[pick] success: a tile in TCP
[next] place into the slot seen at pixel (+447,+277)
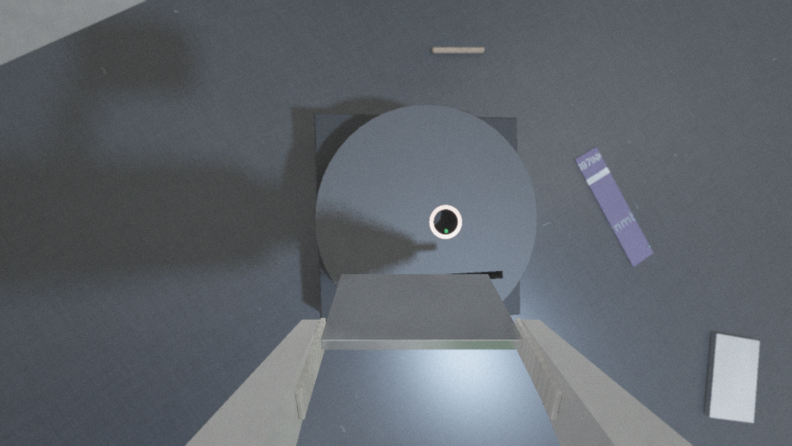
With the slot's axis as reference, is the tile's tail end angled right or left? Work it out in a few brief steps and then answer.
Leading end at x=414, y=278
30 mm back along its center line: x=419, y=319
If it were straight, that would be at x=432, y=293
The difference has a component of 12.0 px left
At about 2.64 px/mm, that's 12.0 / 2.64 = 4.5 mm
Its tail end leans asin(4.5 / 30) = 9° that way, so its leading end points right
Final answer: Left

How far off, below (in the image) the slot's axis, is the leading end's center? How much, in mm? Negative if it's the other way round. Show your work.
Leading end at x=414, y=278, slot at x=447, y=277
Gap along the axis ≈ 29.1 mm
Pushed straight in, it lands at x=403, y=268
Its miss has a component of 11.0 px up in the image
Scale that way ≈ 1.8 px/mm
Offset = 11.0 / 1.8 = 6.1 mm
Final answer: -6.1

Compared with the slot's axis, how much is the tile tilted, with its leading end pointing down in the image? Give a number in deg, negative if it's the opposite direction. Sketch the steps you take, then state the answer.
Leading end at x=414, y=278
30 mm back along its center line: x=419, y=319
If it were straight, that would be at x=432, y=293
The difference has a component of 26.5 px down in the image
At about 2.7 px/mm, that's 26.5 / 2.7 = 9.8 mm
Its tail end leans asin(9.8 / 30) = 19° that way, so its leading end points up in the image
Final answer: -19
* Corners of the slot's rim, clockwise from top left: x=387, y=277, x=502, y=270, x=503, y=278, x=387, y=285
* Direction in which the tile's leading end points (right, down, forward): [0.00, -0.34, 0.94]
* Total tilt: 21°
